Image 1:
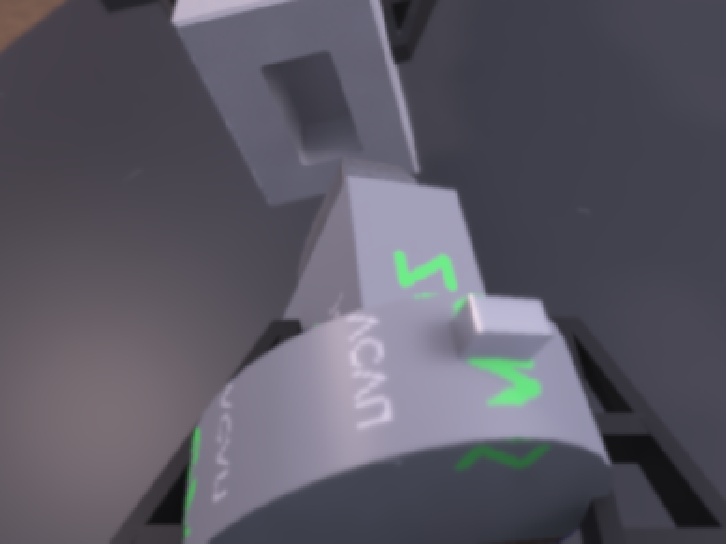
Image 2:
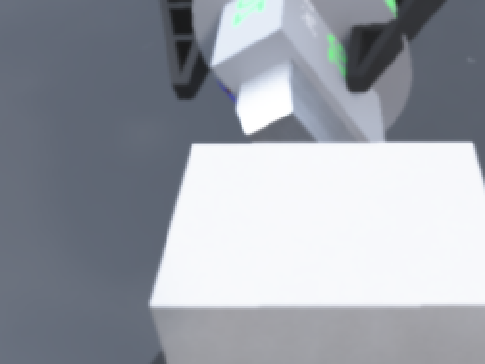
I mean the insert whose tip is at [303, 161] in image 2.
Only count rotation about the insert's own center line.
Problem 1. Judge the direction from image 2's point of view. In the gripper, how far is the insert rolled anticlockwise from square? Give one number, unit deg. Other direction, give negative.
23
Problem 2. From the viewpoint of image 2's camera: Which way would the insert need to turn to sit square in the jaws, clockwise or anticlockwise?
Clockwise
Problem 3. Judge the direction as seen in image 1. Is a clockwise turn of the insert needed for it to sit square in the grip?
No
